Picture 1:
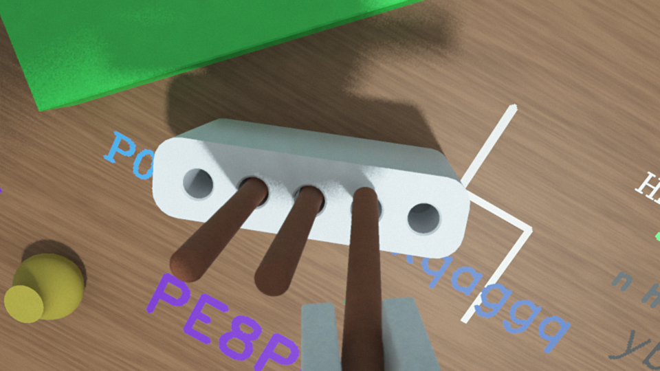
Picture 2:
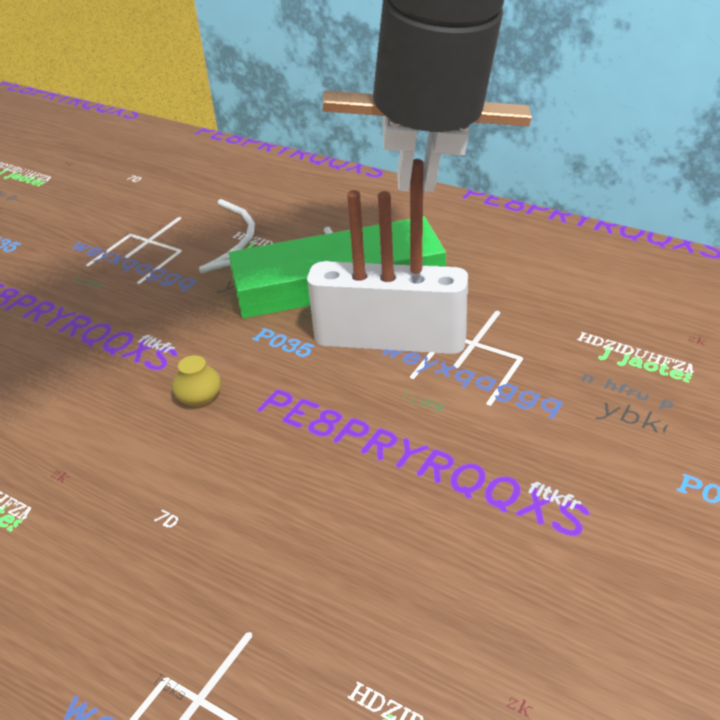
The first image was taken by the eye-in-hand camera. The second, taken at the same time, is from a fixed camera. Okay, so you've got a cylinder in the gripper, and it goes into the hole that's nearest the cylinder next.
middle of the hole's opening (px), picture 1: (366, 210)
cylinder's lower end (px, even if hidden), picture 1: (365, 197)
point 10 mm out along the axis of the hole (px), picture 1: (365, 220)
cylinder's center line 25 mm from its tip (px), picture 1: (364, 237)
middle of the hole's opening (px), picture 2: (416, 278)
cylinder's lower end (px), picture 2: (416, 270)
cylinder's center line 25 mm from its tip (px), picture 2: (416, 238)
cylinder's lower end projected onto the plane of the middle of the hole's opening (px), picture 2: (416, 274)
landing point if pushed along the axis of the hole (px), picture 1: (365, 195)
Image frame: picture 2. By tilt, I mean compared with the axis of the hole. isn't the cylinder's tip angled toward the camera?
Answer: no
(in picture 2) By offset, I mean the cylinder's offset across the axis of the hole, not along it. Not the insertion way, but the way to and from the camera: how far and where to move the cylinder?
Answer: 4.6 mm closer to the camera
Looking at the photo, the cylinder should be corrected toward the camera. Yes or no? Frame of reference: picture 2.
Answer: Yes
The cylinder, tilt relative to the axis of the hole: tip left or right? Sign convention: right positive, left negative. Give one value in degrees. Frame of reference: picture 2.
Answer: -1
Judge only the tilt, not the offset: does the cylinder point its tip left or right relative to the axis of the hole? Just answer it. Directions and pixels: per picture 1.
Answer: left
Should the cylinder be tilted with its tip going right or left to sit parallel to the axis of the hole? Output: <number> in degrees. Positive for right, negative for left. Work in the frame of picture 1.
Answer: 2
